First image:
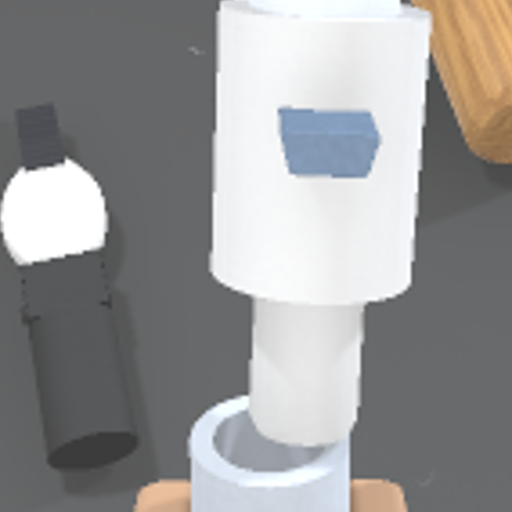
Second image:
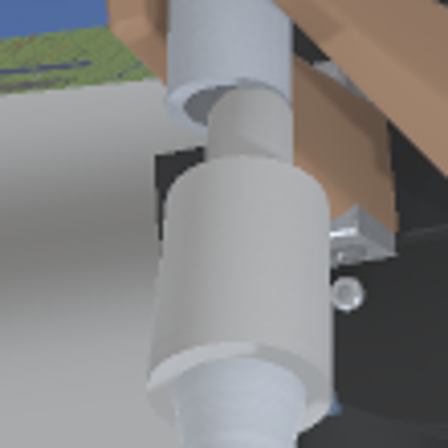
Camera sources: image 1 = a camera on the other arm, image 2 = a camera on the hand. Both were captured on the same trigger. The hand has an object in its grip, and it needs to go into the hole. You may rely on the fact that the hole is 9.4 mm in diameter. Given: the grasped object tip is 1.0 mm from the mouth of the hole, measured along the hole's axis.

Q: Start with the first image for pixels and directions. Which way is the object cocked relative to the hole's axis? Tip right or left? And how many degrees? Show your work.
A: Tip at (302,427)
30 mm back along its center line: (322,60)
If it were straight, that would be at (302,80)
The difference has a component of 21.5 px right
At about 12.77 px/mm, that's 21.5 / 12.77 = 1.7 mm
Its tail end leans asin(1.7 / 30) = 3° that way, so its tip points left
Answer: 3 degrees left
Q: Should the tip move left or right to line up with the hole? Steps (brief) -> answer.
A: Tip at (302,427), hole at (270,438)
Gap along the axis ≈ 1.0 mm
Pushed straight in, it lands at (302,437)
Its miss has a component of 32.2 px right
Scale that way ≈ 12.23 px/mm
Offset = 32.2 / 12.23 = 2.6 mm
Answer: Left
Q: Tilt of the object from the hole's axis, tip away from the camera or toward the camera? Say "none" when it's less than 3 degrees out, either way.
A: Toward
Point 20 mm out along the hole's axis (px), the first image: (268,213)
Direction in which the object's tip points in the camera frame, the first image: [-0.05, 1.00, 0.07]
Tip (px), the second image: (251,111)
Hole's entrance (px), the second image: (228,108)
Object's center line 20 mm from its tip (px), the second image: (244,267)
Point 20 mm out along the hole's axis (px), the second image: (226,284)
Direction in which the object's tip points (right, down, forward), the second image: [0.01, -0.76, 0.65]
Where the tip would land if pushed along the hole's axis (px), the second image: (251,103)
